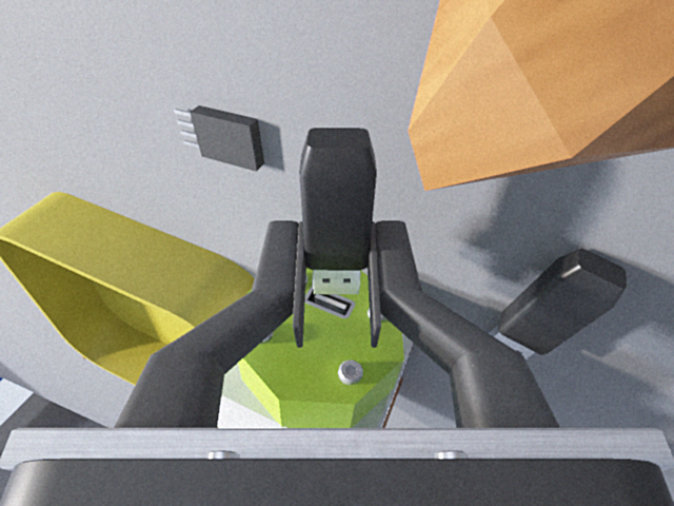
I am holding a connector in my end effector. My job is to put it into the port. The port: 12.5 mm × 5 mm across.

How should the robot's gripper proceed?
Tilt the connector's back end 3° right, pivoting on its leading end. Turn it 25° clockwise, as seen from its back end. Move the connector 1.7 mm left and 3.5 mm to the far side. Then guide it straight in.
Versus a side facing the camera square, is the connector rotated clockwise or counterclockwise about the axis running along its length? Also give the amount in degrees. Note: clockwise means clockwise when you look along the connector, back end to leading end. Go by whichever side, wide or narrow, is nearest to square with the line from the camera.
1° counterclockwise
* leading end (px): (336, 287)
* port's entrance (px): (329, 301)
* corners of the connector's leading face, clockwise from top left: (314, 281), (358, 281), (359, 294), (313, 294)
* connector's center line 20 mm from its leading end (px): (337, 233)
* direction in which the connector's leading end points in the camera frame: [-0.01, 0.69, 0.72]
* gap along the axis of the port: 11.4 mm
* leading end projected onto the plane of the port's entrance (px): (334, 312)
